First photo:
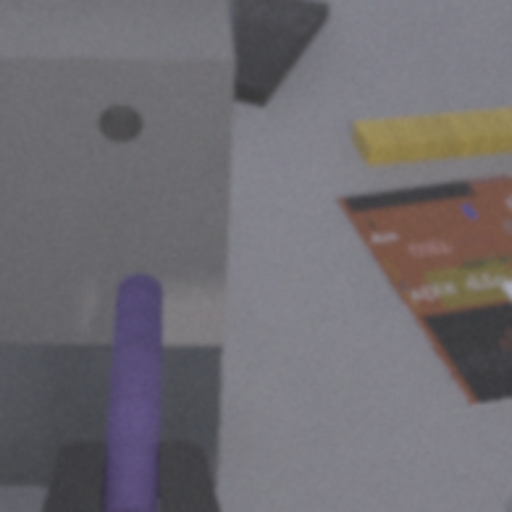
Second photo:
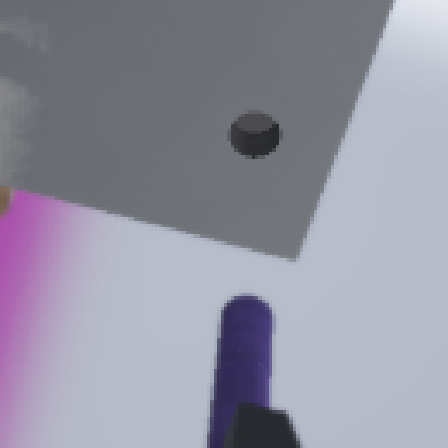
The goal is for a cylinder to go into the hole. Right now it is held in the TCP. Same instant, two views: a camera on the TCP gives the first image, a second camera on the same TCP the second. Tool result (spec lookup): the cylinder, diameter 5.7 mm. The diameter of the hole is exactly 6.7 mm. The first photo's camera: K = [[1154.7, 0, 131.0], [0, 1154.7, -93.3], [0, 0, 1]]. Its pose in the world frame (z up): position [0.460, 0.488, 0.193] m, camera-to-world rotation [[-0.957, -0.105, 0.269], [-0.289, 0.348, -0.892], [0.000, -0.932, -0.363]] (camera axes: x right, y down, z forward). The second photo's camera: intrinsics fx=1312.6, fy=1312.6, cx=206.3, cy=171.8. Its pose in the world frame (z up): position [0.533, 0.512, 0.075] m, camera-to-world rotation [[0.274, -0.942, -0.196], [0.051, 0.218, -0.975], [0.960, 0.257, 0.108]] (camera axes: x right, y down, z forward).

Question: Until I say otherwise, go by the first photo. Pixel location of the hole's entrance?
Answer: [120, 123]

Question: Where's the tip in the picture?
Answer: [140, 291]

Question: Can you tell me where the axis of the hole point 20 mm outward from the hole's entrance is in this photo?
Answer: [116, 202]

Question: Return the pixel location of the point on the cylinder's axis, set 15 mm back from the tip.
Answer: [135, 389]

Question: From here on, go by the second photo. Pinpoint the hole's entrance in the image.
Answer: [254, 134]

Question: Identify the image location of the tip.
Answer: [247, 317]

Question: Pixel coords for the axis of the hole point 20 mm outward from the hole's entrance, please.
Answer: [256, 210]

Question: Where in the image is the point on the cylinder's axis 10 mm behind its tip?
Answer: [243, 371]

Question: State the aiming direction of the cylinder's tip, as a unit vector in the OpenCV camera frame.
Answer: [0.07, -0.43, 0.90]

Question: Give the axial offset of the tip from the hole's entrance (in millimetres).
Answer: 37.7

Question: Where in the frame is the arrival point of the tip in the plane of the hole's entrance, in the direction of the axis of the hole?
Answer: [246, 156]

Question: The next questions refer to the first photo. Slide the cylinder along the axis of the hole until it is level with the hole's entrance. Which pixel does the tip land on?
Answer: [142, 124]

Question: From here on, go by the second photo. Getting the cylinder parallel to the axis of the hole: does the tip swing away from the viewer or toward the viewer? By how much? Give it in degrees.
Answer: 2° toward

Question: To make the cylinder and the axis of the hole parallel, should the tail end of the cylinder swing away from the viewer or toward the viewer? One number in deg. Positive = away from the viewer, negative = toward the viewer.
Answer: 2

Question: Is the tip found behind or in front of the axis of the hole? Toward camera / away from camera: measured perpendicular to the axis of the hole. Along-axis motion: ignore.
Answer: Behind

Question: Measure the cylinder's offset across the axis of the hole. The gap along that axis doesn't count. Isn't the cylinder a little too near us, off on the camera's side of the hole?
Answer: No

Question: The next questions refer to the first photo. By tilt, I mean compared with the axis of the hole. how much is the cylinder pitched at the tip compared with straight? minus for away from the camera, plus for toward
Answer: +3°

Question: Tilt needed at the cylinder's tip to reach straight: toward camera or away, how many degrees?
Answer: Away, 3°

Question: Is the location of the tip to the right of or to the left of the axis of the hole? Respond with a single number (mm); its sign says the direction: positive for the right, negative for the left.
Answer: 3.3

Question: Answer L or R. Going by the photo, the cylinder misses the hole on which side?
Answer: R
